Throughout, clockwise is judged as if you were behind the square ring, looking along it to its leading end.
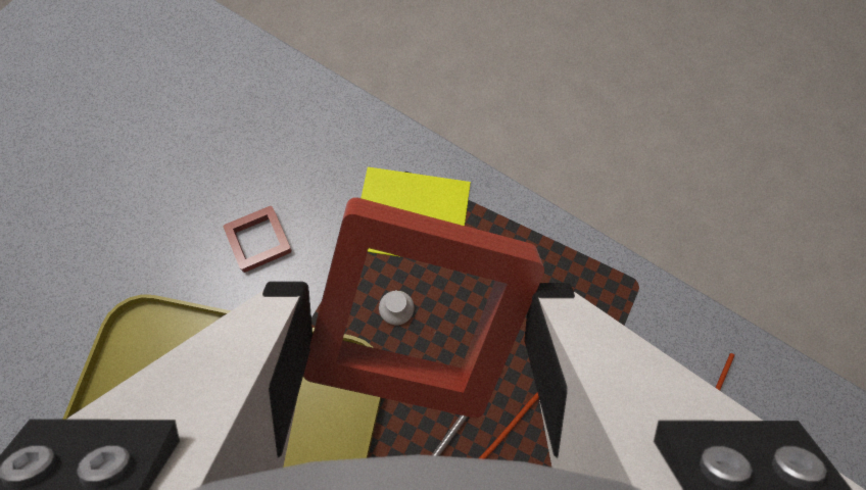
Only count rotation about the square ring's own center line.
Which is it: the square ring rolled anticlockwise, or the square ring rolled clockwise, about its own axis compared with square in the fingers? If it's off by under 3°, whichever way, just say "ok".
Clockwise
